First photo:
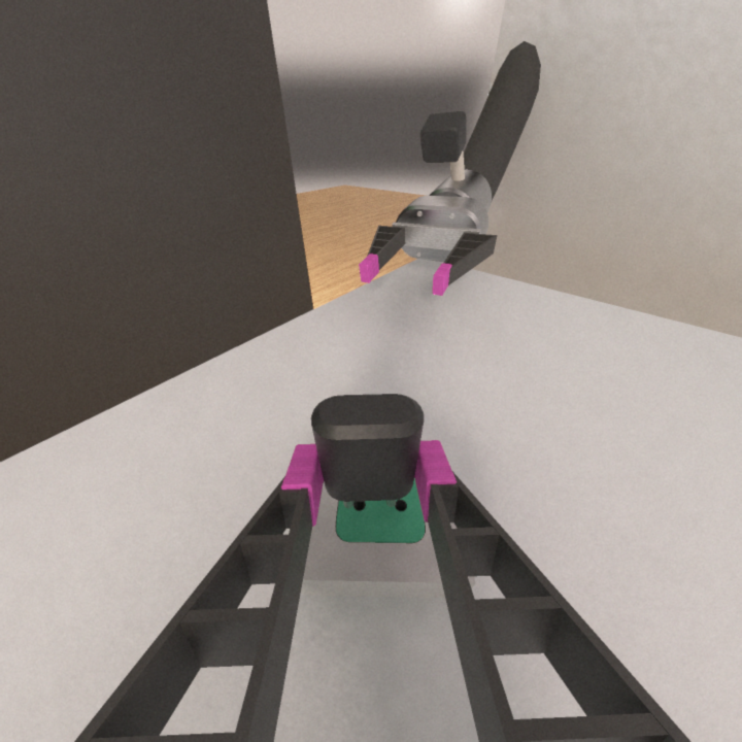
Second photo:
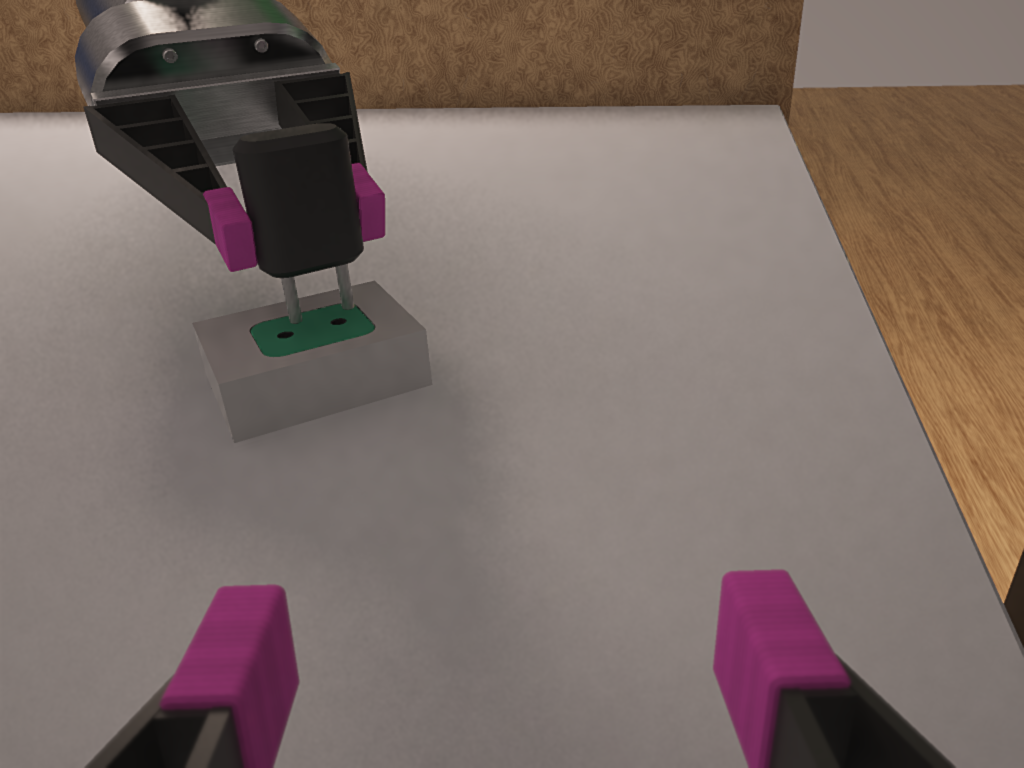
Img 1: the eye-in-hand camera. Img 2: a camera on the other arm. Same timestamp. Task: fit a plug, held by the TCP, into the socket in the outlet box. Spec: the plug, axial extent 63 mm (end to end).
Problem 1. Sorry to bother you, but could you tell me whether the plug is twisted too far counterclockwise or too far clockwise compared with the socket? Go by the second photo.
Counterclockwise

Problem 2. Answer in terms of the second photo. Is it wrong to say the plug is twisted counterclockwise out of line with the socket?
No

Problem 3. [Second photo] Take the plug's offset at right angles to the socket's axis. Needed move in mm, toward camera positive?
2 mm

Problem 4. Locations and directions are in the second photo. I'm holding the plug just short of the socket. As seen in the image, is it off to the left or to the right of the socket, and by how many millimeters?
To the right, 4 mm

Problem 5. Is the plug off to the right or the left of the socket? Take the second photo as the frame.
It's off to the right.
